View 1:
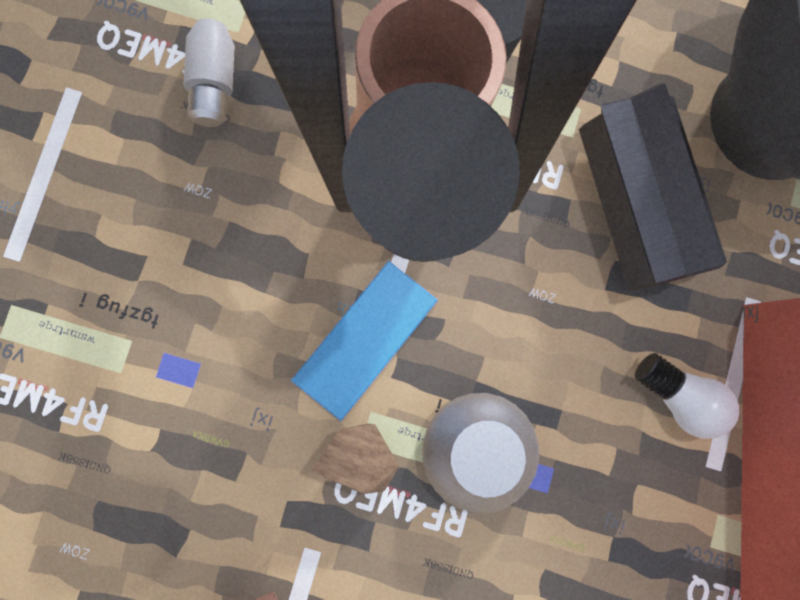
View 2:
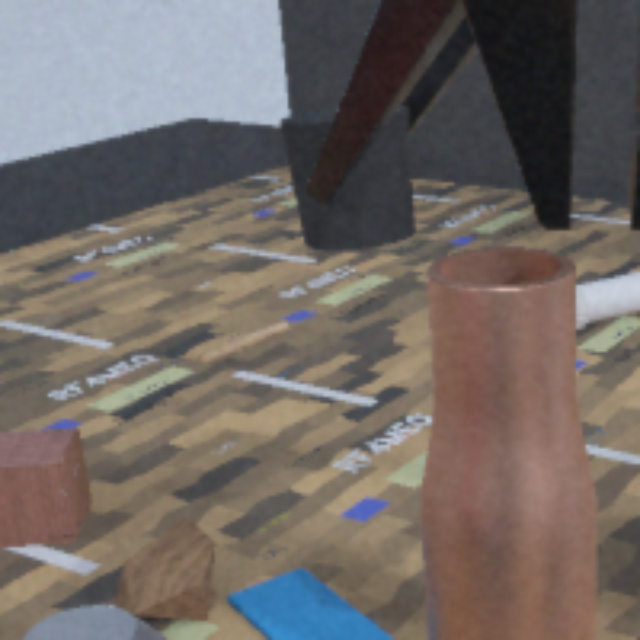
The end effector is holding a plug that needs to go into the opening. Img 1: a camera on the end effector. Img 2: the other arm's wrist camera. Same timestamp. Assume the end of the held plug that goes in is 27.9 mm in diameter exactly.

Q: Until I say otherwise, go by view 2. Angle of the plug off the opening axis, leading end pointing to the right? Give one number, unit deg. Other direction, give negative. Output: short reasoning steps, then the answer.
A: Leading end at (360, 238)
10 mm back along its center line: (354, 196)
If it were straight, that would be at (357, 196)
The difference has a component of 2.7 px to the left
At about 4.27 px/mm, that's 2.7 / 4.27 = 0.6 mm
Its top leans asin(0.6 / 10) = 3° that way, so its leading end points to the right
Final answer: 3
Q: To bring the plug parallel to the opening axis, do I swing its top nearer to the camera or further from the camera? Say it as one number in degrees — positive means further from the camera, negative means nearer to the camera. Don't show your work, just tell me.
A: -4
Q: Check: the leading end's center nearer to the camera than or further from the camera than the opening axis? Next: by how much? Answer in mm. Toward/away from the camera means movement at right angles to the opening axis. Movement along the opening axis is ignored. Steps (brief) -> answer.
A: View 2: leading end at (360, 238), opening at (501, 266)
View 1: leading end at (423, 200), opening at (431, 55)
Let g be the gap along the axis, d the offset away from view 2's camera, and s the offset to the right in view 2
s ≈ -32.7 mm
In view 2 it looks 7.8 mm out along the axis: 0.96 g + 0.29 d + 0.02 s = 7.8
In view 1 it looks 5.0 mm across the axis (right is positive): -0.87 d - 0.5 s = 5.0
Solving: g = 4.9 mm, d = 13.0 mm
Final answer: Further, 13.0 mm
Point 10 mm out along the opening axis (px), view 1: (436, 32)
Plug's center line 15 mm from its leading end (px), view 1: (427, 187)
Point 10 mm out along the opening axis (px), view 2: (499, 225)
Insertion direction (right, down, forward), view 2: [0.02, 0.92, 0.40]
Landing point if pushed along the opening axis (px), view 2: (362, 257)
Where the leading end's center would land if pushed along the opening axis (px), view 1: (421, 206)
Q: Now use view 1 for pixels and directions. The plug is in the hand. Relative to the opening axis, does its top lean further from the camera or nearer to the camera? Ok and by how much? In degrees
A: Nearer, 5°
